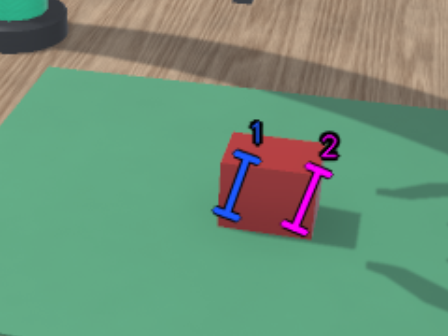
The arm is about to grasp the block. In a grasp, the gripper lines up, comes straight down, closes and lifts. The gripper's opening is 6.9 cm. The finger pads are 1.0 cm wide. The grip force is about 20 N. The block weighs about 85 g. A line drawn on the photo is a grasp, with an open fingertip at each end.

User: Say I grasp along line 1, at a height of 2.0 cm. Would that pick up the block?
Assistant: Yes.
